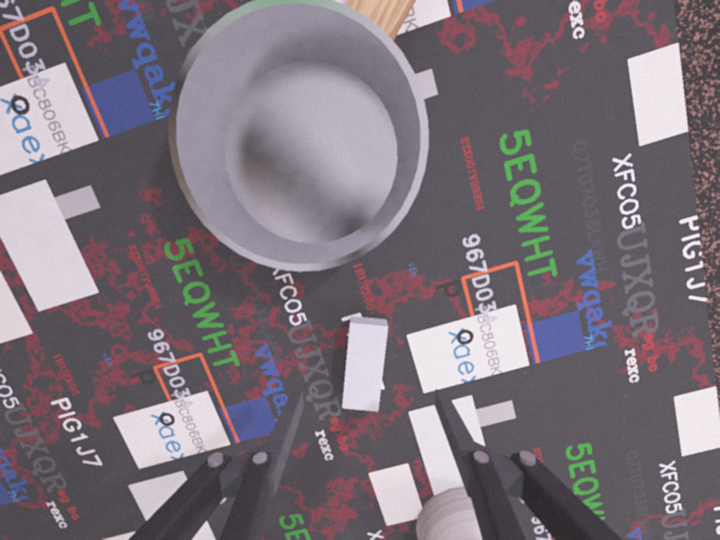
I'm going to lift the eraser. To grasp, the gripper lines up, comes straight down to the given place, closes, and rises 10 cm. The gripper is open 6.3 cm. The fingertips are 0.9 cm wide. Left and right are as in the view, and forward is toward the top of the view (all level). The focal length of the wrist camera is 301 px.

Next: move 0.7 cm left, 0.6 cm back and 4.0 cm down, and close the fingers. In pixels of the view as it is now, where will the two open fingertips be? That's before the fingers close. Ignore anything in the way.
(305, 367) and (408, 366)

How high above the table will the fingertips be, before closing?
0.7 cm

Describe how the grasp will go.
It's held firmly, and lifts cleanly.

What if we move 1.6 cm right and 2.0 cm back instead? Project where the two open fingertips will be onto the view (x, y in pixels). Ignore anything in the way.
(337, 435) and (466, 434)
